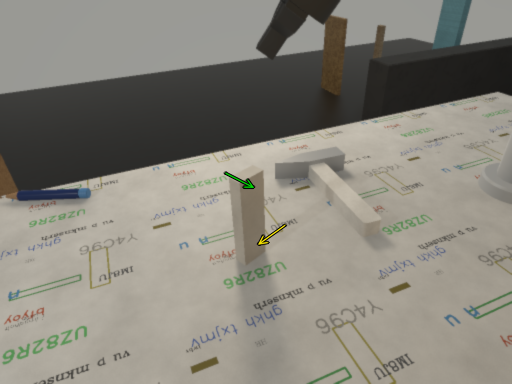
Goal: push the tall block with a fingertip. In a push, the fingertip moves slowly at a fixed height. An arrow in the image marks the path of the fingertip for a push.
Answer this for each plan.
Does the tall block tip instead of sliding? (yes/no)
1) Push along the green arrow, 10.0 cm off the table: yes
